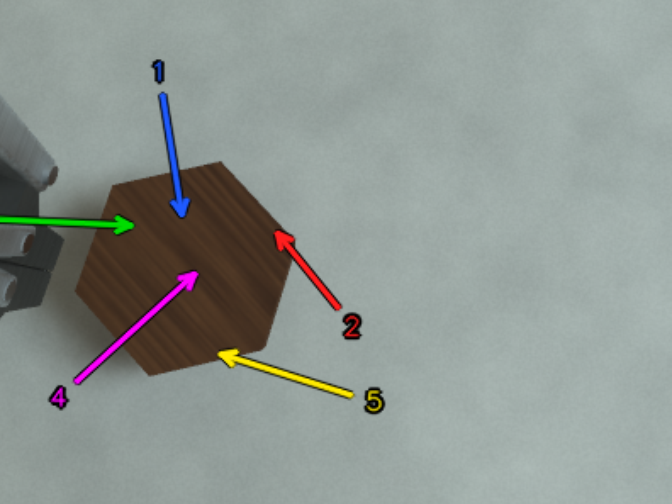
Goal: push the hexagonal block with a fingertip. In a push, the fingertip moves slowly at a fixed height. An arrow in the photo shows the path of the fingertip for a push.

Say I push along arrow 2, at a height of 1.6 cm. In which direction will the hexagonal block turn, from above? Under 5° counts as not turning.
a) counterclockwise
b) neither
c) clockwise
a
